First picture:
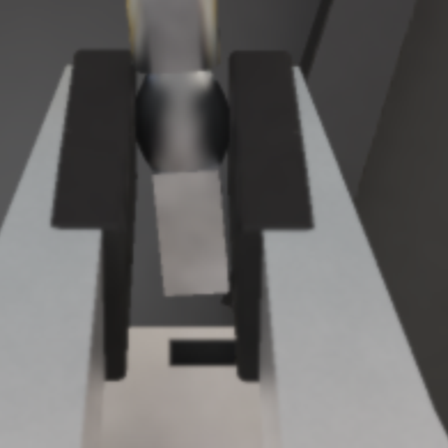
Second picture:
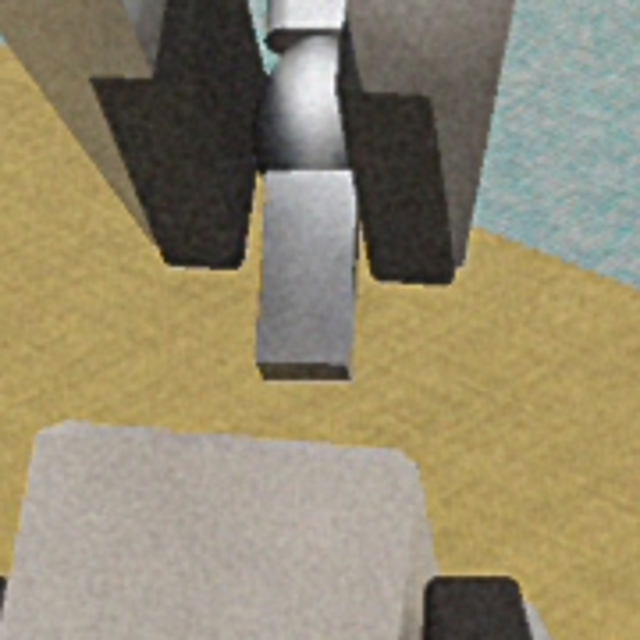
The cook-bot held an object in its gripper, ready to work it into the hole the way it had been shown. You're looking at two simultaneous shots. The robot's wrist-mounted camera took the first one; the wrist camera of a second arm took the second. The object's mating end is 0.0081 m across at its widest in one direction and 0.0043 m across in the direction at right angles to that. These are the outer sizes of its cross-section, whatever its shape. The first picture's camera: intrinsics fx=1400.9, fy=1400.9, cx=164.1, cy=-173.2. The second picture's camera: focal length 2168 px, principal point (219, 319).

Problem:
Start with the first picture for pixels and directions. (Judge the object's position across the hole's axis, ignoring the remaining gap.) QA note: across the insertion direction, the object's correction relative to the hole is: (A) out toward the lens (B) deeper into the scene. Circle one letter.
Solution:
B
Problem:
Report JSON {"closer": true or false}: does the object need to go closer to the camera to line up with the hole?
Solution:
{"closer": false}
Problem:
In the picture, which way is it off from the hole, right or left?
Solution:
left
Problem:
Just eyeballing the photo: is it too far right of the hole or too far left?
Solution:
It's too far left.
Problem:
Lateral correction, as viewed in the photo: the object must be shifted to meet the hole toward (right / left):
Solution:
Right
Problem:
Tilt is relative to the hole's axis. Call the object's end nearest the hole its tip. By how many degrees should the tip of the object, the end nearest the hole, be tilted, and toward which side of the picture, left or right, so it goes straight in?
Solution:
5° to the left
